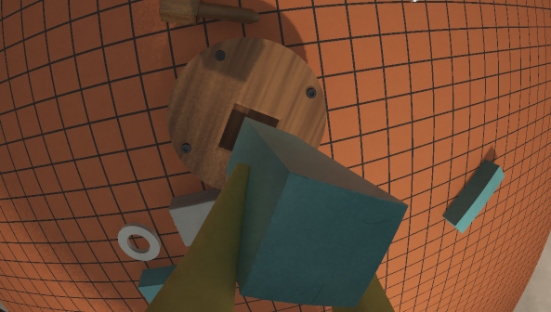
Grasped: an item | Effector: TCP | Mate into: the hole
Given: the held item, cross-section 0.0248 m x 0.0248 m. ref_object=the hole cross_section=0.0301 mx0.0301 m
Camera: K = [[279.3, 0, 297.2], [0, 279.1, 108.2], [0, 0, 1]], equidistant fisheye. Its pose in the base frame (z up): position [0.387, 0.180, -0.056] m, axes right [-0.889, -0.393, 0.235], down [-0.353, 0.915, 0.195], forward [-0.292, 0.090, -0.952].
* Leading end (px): (260, 150)
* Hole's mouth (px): (248, 133)
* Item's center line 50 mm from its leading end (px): (283, 187)
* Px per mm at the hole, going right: 1.6
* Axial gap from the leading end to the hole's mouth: 46.1 mm
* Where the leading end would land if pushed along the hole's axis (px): (252, 125)
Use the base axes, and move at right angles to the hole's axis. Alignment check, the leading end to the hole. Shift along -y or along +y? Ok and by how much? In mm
+y, 5.7 mm
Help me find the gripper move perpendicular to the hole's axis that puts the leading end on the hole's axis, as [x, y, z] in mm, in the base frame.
[0.3, 5.7, 0.0]
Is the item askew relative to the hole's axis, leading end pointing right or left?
Left
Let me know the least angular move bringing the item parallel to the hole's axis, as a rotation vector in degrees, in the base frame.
[-7, -1, 0]
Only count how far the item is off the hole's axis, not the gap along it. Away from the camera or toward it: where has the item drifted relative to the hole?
Toward it
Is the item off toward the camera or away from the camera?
toward the camera
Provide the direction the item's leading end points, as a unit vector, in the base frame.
[-0.02, 0.13, -0.99]
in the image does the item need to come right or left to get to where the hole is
left
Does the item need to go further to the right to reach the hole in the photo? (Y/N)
N
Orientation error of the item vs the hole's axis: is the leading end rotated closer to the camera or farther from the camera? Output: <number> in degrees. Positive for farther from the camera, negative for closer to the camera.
+6.7
